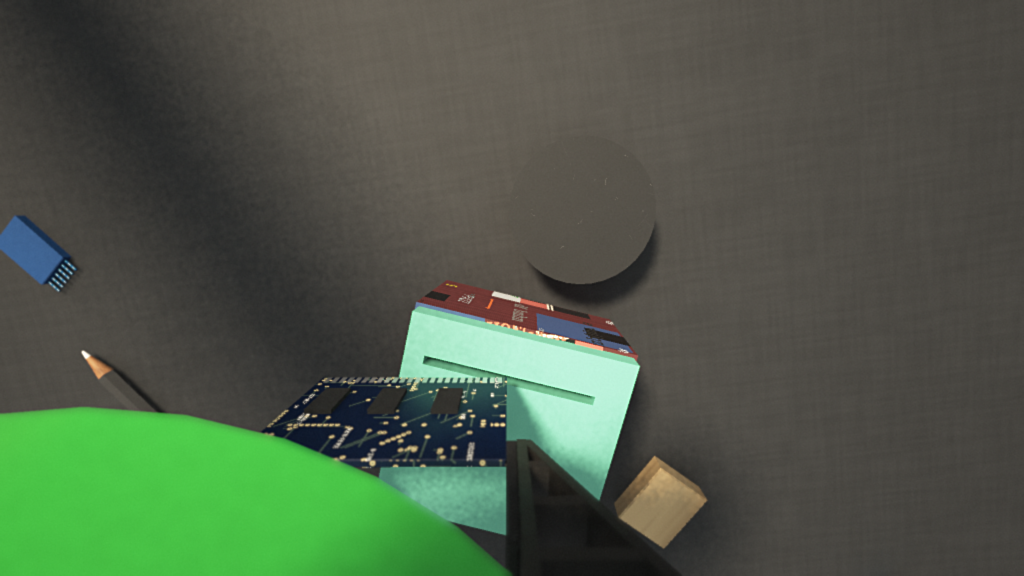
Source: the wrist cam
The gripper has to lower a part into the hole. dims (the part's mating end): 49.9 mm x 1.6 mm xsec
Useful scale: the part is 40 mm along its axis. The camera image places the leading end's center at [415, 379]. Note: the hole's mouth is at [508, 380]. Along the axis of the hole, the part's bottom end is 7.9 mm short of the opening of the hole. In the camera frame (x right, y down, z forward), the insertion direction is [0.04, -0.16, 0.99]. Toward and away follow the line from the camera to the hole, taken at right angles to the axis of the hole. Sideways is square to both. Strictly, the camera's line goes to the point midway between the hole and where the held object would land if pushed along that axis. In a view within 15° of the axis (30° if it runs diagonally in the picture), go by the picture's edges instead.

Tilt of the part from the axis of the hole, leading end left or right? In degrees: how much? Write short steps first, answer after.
Leading end at [415, 379]
30 mm back along its center line: [384, 434]
If it were straight, that would be at [376, 434]
The difference has a component of 7.6 px right
At about 4.91 px/mm, that's 7.6 / 4.91 = 1.5 mm
Its rear end leans asin(1.5 / 30) = 3° that way, so its leading end points left
Answer: left, 3 degrees
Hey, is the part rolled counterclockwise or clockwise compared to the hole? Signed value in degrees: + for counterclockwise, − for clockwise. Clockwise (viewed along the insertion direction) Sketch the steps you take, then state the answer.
Across its leading end, its midline runs from [325, 379] to [504, 379]
Matched to the hole, that would run from [327, 360] to [502, 399]
So it's rolled about 13° counterclockwise
Answer: 13
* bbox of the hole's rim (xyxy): [422, 355, 595, 405]
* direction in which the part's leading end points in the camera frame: [-0.01, -0.16, 0.99]
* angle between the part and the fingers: 0 degrees
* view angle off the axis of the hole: 21 degrees
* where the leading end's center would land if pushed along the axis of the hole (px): [422, 369]
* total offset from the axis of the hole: 25.2 mm
